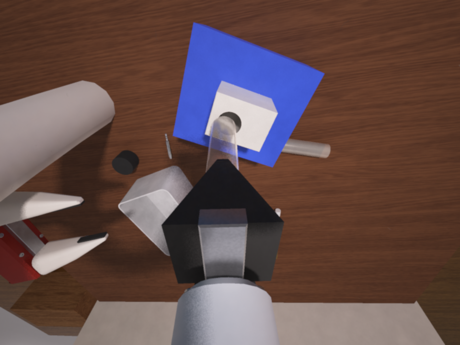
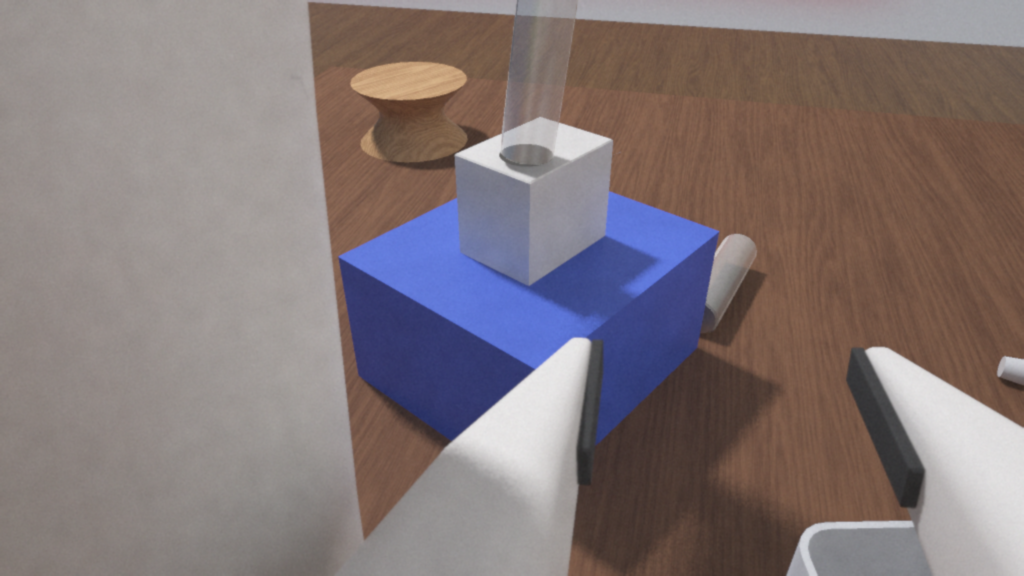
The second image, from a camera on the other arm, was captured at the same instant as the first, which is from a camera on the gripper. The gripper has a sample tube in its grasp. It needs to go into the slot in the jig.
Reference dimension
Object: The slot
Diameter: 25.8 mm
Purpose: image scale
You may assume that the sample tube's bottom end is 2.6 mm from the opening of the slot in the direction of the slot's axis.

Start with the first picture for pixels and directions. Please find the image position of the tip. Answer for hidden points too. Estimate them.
[223, 127]
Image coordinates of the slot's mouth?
[229, 123]
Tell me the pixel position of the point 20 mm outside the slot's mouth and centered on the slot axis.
[227, 131]
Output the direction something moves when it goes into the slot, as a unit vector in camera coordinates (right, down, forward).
[0.07, -0.56, 0.83]
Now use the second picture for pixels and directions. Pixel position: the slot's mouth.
[526, 154]
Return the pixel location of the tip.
[526, 155]
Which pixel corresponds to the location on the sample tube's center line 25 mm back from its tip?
[533, 102]
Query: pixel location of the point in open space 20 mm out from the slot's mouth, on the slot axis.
[526, 114]
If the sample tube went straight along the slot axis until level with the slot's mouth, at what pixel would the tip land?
[526, 160]
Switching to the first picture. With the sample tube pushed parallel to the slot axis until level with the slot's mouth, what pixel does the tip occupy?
[223, 126]
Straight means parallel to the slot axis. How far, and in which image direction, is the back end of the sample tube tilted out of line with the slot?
5° to the right
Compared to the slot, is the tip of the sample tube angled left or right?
Left.
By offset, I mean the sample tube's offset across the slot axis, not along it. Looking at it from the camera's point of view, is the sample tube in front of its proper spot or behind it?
behind
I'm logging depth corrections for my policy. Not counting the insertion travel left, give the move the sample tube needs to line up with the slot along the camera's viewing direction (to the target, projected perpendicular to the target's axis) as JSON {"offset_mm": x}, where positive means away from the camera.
{"offset_mm": -3.4}
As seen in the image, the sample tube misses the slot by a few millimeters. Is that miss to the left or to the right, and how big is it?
To the left, 5.0 mm
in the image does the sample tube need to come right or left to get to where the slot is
right
